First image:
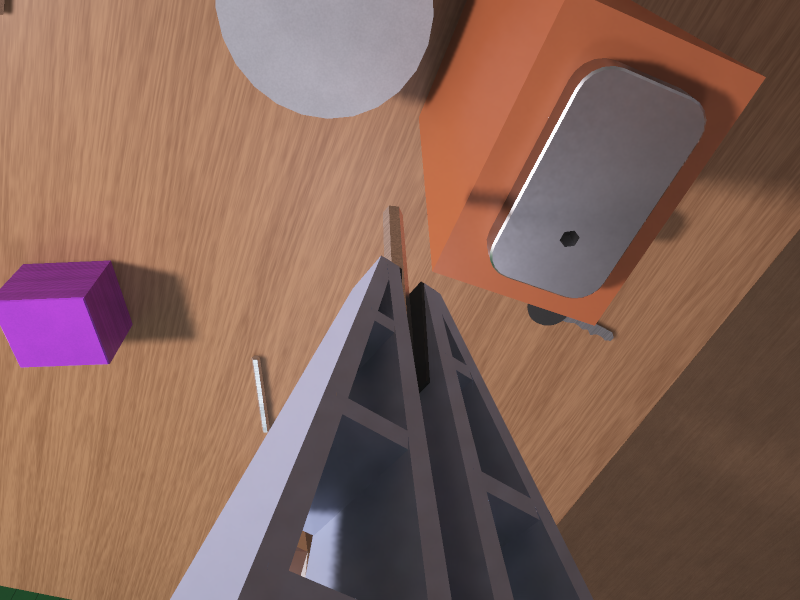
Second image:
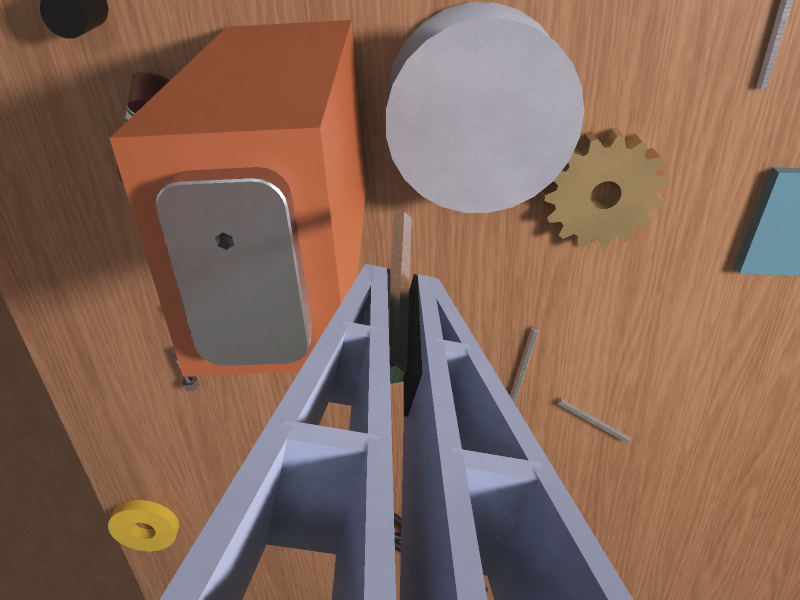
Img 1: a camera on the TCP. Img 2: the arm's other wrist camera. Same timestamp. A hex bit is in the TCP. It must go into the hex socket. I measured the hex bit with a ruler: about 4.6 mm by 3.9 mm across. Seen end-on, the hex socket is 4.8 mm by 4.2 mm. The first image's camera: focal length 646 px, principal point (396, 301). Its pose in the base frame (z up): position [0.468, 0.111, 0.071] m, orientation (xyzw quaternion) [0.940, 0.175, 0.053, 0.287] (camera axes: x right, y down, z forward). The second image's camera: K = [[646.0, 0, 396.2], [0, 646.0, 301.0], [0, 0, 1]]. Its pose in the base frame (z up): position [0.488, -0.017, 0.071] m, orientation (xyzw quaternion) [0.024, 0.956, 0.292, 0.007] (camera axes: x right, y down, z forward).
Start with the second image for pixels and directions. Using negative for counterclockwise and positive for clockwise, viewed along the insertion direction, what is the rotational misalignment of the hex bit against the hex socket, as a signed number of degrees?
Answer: +16°

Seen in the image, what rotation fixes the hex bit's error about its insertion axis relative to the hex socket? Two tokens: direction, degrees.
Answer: anticlockwise 16

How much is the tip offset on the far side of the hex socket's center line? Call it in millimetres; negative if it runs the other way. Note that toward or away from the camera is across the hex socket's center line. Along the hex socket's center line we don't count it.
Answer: -20.1

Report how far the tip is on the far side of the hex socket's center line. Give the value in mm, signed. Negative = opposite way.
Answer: -20.1

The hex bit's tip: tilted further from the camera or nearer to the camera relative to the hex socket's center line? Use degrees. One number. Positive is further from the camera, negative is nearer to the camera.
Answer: -1

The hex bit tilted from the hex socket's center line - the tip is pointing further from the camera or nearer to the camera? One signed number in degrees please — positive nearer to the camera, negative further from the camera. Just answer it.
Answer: 1

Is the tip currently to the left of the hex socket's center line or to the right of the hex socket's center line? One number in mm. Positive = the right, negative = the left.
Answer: 39.0

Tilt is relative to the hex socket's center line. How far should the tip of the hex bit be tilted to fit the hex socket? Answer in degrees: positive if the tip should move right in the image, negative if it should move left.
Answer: -2°

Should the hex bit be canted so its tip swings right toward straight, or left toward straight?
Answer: Left

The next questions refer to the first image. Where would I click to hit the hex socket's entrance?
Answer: (569, 238)

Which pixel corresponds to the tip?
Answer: (392, 213)

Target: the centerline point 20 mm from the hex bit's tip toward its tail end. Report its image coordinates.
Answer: (395, 258)

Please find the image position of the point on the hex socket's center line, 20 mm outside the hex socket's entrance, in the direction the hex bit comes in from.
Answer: (590, 283)

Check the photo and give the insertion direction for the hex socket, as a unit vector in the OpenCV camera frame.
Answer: [0.00, -0.56, 0.83]

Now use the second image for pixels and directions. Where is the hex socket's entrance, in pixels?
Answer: (224, 241)

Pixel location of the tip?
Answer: (402, 219)

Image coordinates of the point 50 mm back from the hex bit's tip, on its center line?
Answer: (394, 357)

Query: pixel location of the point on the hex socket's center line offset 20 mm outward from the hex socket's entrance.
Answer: (204, 285)

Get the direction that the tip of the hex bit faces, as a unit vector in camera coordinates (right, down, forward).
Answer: [0.03, -0.56, 0.83]

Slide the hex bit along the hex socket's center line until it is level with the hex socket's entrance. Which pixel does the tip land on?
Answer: (401, 208)

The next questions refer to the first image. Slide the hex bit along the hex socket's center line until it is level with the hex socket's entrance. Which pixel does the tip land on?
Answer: (392, 202)
